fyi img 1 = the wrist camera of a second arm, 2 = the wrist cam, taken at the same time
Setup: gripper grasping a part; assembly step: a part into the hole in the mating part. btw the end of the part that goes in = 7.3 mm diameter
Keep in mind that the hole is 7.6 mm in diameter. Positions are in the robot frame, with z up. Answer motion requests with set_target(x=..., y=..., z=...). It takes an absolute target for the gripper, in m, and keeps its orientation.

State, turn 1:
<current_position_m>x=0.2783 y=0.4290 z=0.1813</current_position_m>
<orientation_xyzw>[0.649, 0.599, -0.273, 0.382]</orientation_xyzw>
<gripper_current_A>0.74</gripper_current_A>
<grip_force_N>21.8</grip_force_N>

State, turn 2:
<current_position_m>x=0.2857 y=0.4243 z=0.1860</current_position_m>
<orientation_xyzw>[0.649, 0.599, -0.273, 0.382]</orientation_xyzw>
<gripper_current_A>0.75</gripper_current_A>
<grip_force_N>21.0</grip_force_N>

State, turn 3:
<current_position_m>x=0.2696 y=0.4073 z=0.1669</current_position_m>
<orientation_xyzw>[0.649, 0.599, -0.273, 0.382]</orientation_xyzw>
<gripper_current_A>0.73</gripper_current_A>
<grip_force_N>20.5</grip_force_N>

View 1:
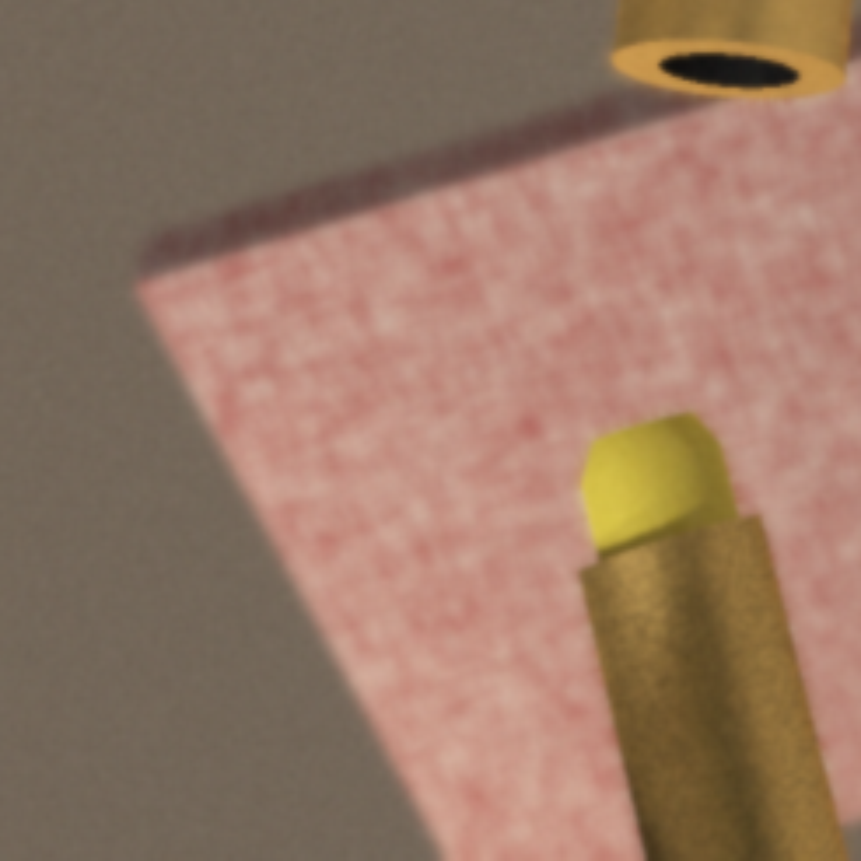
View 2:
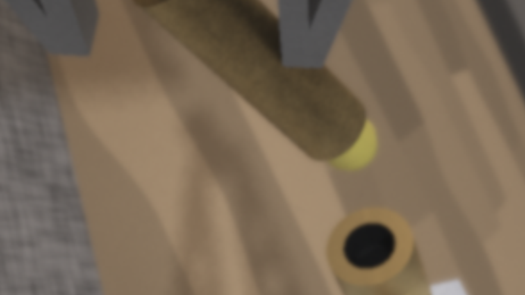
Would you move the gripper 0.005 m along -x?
set_target(x=0.2646, y=0.4073, z=0.1669)
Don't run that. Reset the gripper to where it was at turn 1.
set_target(x=0.2783, y=0.4290, z=0.1813)
